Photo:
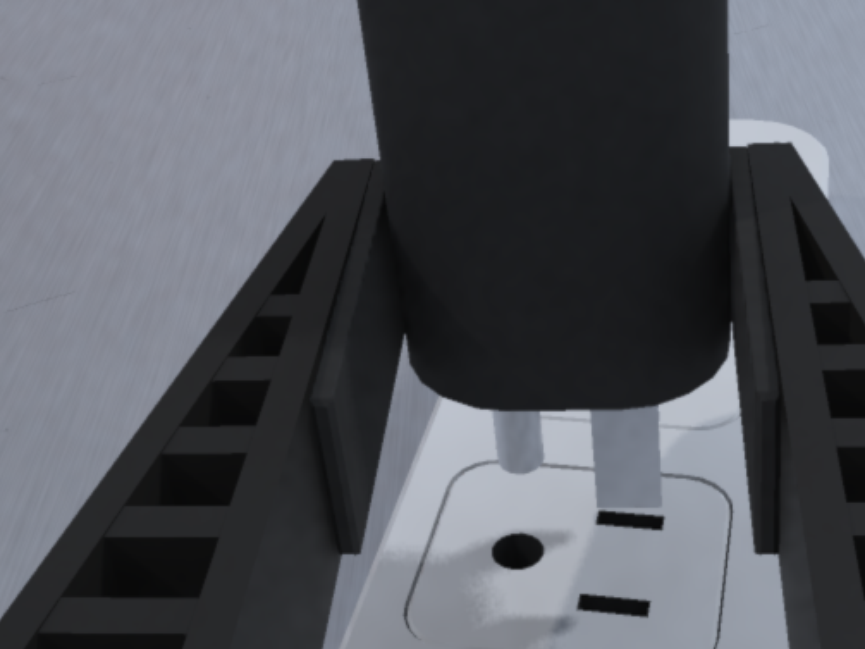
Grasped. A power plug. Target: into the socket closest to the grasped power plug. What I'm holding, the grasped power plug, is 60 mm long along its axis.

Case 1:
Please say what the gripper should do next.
Tilt the power plug's upper end 3° farther from the camera, pivoting on its tip. Turn it 8° clockwise, as seen from its upper end. Shift the power plug 1.2 mm left and 2.1 mm closer to the camera. Then guide it straight in.

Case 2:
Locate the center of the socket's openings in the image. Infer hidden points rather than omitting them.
[573, 556]

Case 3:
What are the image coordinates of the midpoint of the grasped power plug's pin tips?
[578, 461]

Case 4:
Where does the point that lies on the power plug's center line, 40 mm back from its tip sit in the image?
[552, 118]

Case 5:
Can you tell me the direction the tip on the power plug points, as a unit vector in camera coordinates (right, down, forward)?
[0.11, 0.85, 0.51]

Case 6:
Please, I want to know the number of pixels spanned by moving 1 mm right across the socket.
9.6

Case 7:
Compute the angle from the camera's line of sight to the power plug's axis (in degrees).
48°

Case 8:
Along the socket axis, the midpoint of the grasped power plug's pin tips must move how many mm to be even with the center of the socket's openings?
10.7 mm

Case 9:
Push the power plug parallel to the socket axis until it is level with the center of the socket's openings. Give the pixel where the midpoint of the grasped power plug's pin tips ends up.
[583, 542]
